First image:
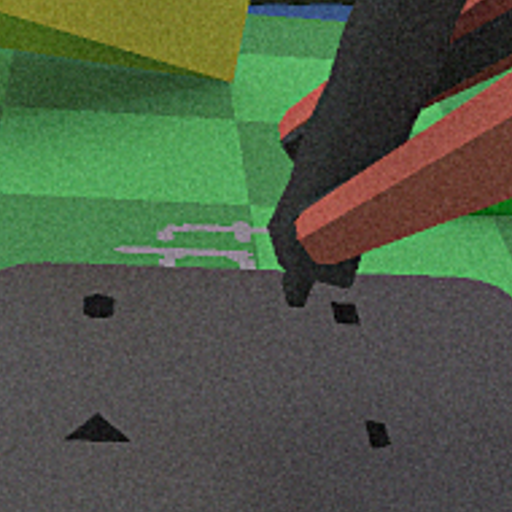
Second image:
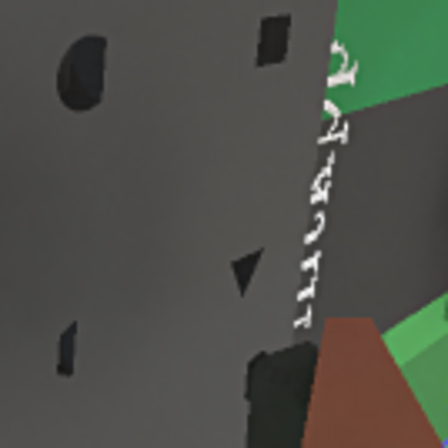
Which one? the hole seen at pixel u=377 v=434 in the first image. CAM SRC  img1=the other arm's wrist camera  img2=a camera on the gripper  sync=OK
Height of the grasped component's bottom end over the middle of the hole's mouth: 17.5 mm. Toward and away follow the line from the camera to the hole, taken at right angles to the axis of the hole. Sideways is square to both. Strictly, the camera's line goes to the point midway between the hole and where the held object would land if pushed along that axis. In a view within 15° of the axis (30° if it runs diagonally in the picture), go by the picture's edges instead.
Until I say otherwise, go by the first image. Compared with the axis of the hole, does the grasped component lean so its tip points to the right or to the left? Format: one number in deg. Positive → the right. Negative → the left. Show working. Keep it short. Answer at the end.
Tip at (292, 296)
30 mm back along its center line: (393, 43)
If it were straight, that would be at (313, 26)
The difference has a component of 81.9 px to the right
At about 9.98 px/mm, that's 81.9 / 9.98 = 8.2 mm
Its rear end leans asin(8.2 / 30) = 16° that way, so its tip points to the left
Answer: -16
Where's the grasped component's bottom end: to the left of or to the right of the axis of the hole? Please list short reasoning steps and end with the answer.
Tip at (292, 296), hole at (377, 434)
Gap along the axis ≈ 17.5 mm
Pushed straight in, it lands at (282, 434)
Its miss has a component of 94.8 px to the left
Scale that way ≈ 8.8 px/mm
Offset = 94.8 / 8.8 = 10.8 mm
Answer: left
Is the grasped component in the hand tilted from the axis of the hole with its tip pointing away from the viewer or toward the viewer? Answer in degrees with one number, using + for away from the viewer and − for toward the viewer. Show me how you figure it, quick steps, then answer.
If it were straight, the grasped component would be seen about 65° from end-on
It's seen about 68° from end-on
Its rear end leans 68 - 65 = 3° away from the viewer, so its tip points toward the viewer
Answer: -3
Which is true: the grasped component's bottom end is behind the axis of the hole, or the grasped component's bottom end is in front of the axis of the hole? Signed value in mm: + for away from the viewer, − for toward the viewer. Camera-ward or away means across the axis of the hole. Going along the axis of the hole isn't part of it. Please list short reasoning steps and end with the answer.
The first image: tip at (292, 296), hole at (377, 434)
The second image: tip at (253, 377), hole at (66, 352)
Let g be the gap along the axis, d the offset away from the first image's camera, and s the offset to the right in the first image
s ≈ -10.8 mm
In the first image it looks 14.0 mm out along the axis: 0.87 g + 0.49 d + 0.02 s = 14.0
In the second image it looks -7.4 mm across the axis (down is positive): 0.85 d + 0.53 s = -7.4
Solving: g = 17.5 mm, d = -2.0 mm
Answer: -2.0
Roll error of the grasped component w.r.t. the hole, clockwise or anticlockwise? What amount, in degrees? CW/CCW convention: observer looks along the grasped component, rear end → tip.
anticlockwise, 2°
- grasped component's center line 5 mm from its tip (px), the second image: (280, 401)
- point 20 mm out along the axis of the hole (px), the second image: (203, 433)
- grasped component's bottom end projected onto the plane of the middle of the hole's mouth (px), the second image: (138, 316)
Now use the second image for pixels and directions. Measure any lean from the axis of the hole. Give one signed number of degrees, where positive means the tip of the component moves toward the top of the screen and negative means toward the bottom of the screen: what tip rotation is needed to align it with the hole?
-10
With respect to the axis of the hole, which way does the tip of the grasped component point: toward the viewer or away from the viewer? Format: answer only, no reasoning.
away
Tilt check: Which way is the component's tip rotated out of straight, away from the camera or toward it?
The tip is rotated 12° away from the camera.
